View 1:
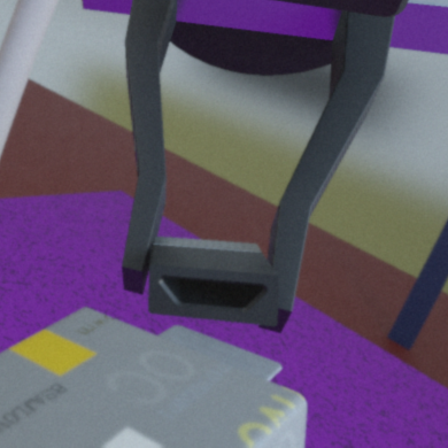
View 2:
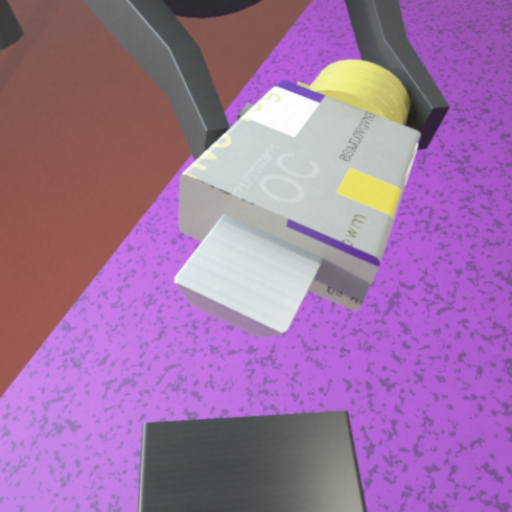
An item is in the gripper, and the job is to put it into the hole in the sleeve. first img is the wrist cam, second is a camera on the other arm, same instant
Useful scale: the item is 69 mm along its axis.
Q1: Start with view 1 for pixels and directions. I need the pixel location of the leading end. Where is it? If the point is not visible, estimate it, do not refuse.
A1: (225, 355)
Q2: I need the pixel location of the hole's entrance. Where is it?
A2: (211, 294)
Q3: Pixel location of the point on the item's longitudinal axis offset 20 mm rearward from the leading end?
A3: (157, 407)
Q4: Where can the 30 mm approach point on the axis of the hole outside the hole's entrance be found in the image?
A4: (228, 363)
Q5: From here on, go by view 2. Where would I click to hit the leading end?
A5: (226, 314)
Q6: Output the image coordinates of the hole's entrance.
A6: (244, 429)
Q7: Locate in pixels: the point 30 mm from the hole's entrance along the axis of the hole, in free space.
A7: (231, 227)
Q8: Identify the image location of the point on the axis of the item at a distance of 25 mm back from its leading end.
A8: (293, 208)
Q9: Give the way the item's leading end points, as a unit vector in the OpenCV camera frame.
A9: [-0.39, 0.60, -0.70]
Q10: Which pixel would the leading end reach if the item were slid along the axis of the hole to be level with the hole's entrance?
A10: (232, 440)
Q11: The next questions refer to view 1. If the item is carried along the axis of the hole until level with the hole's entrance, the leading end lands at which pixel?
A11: (216, 316)
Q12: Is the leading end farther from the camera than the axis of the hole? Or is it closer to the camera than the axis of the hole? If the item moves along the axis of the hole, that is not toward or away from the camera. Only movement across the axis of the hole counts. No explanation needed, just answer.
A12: farther
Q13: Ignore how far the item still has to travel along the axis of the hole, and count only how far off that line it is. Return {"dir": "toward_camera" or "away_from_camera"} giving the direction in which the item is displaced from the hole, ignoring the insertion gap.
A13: {"dir": "away_from_camera"}
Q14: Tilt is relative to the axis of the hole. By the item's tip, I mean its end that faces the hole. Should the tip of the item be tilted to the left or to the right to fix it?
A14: The tip should be tilted to the left.
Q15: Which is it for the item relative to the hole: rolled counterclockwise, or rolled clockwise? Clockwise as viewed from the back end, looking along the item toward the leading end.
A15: clockwise
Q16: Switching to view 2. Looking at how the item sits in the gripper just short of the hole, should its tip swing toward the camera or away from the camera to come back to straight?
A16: Its tip should swing 8.5° away from the camera.
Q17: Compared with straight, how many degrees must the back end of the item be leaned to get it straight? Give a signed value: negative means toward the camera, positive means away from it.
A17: -8.5°
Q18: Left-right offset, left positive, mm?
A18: 2 mm
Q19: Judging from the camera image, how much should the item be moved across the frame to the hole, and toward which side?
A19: 2 mm toward the right
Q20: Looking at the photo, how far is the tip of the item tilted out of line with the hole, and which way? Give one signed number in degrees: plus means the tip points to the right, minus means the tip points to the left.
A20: -30.4°
